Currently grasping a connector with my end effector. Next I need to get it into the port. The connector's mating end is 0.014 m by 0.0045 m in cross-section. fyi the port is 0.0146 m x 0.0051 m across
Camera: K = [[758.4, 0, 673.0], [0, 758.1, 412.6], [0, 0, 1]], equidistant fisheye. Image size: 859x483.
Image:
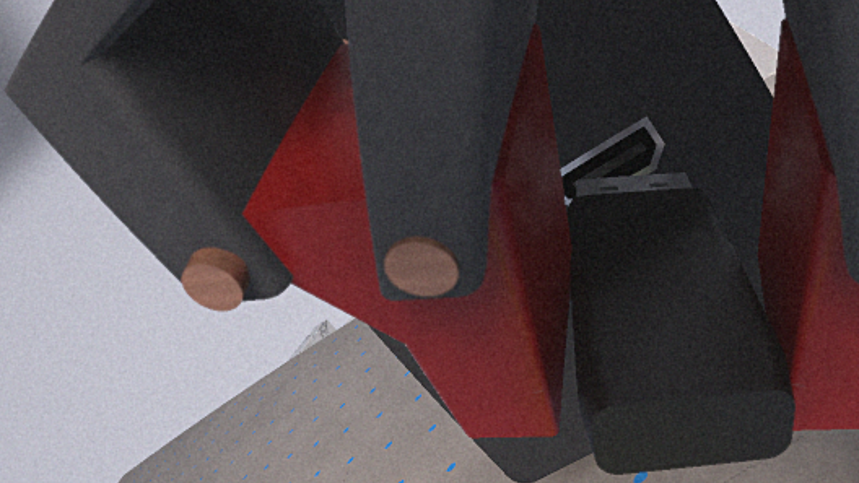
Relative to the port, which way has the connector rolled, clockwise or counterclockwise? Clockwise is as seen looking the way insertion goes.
Clockwise
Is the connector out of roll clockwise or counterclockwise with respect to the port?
Clockwise
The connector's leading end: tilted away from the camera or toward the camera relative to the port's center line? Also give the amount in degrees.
0°
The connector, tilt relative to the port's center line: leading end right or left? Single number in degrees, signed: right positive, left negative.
-7
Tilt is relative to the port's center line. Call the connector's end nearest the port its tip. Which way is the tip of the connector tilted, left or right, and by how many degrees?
Left, 7 degrees
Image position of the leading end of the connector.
(631,191)
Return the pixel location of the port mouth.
(608,168)
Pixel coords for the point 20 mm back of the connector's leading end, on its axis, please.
(649,258)
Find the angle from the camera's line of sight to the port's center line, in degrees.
18
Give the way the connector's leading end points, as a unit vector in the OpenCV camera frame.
[-0.14, -0.61, 0.78]
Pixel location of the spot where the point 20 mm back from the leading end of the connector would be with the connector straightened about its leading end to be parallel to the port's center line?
(625,254)
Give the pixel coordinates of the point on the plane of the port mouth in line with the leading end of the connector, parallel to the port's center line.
(632,176)
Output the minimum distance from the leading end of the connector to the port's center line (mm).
3.5
